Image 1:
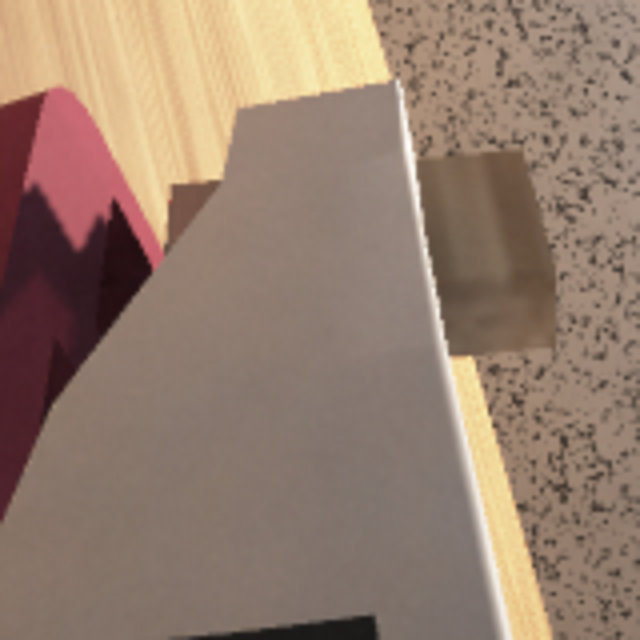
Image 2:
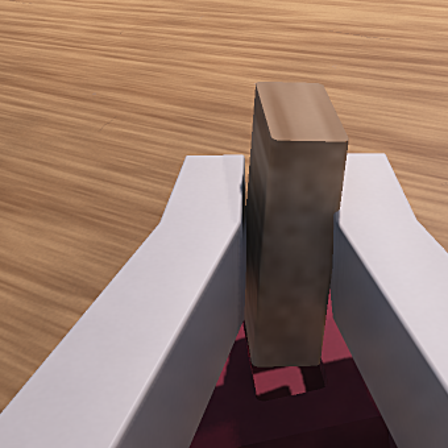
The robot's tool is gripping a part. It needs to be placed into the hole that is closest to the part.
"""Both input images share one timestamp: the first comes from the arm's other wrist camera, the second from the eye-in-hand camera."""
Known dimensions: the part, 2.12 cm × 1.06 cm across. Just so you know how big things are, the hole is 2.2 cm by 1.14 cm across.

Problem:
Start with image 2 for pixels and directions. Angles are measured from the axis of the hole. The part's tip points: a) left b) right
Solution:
a
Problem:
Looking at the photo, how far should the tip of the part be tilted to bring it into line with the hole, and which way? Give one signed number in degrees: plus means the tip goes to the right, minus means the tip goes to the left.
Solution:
14°
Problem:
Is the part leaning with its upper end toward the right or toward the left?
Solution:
Its upper end is leaning toward the right.
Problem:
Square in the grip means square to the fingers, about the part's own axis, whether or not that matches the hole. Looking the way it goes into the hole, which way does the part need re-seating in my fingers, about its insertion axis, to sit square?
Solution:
Clockwise
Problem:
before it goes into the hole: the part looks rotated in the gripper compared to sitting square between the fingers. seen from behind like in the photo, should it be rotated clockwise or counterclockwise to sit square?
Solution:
clockwise
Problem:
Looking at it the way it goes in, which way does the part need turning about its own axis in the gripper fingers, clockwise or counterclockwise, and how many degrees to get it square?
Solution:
7° clockwise
